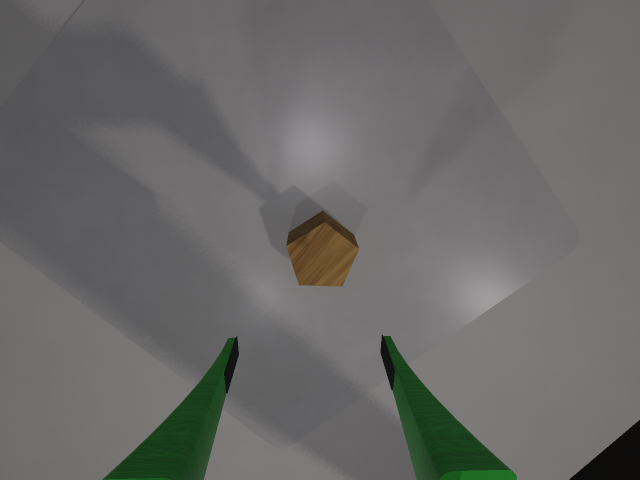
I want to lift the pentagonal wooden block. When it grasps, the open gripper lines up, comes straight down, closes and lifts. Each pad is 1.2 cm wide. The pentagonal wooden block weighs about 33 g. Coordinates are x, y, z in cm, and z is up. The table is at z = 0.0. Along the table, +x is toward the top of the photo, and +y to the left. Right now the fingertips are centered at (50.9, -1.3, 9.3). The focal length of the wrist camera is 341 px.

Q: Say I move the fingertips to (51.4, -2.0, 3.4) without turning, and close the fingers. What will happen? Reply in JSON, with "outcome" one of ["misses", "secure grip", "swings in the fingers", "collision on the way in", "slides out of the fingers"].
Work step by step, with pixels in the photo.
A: Open fingertips: (264, 287) and (375, 287)
Their height above the table: 3.4 cm
Way in: clear.
Between the pads: nothing. They close 0.4 cm short of it.
Answer: {"outcome": "misses"}

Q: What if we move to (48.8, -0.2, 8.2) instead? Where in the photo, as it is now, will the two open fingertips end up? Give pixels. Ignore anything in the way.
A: (227, 362) and (359, 360)

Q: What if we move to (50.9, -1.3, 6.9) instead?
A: (245, 320) and (373, 319)

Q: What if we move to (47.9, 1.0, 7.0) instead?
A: (214, 361) and (337, 359)

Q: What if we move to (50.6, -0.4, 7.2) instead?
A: (231, 328) and (360, 326)
